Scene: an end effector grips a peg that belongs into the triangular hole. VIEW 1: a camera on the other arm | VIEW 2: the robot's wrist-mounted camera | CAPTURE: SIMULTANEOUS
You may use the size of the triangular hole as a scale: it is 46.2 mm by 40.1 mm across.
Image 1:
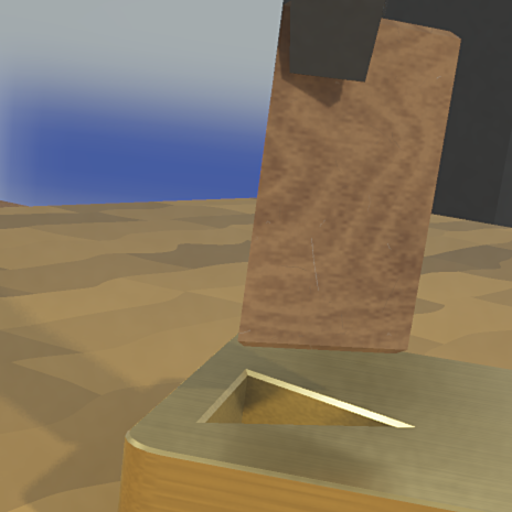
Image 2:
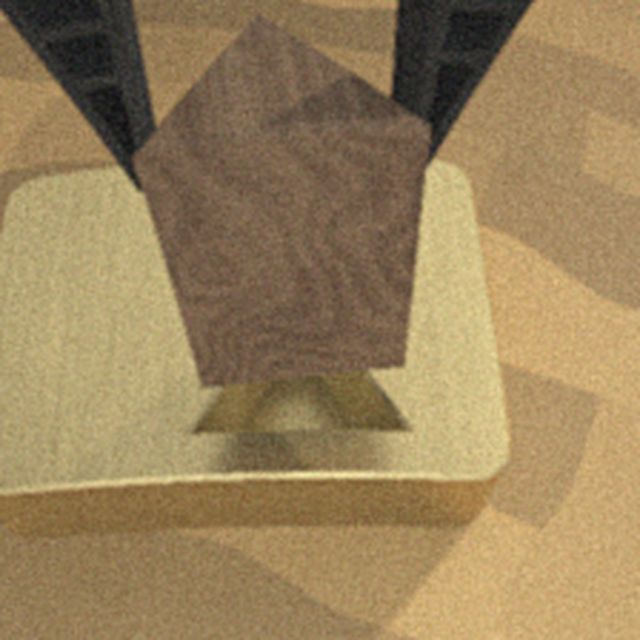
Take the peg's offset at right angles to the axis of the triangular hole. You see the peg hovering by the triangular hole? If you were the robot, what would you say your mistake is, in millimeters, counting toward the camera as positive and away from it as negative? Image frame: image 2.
-1.0 mm
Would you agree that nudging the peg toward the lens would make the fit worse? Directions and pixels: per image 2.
No
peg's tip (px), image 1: (300, 339)
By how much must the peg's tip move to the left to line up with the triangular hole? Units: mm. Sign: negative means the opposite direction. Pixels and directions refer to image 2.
0.0
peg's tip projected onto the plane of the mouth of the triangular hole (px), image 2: (298, 373)
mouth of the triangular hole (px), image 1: (286, 404)
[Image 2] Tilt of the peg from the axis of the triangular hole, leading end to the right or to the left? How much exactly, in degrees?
right, 3 deg
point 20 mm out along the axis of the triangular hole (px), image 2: (297, 324)
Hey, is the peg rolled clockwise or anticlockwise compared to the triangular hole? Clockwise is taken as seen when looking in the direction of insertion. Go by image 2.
anticlockwise
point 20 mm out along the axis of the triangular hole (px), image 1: (298, 316)
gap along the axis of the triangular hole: 15.0 mm
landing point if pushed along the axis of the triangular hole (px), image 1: (290, 405)
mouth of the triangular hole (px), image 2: (298, 377)
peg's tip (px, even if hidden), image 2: (297, 334)
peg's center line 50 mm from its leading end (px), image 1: (335, 103)
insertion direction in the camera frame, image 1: [-0.12, 0.95, 0.27]
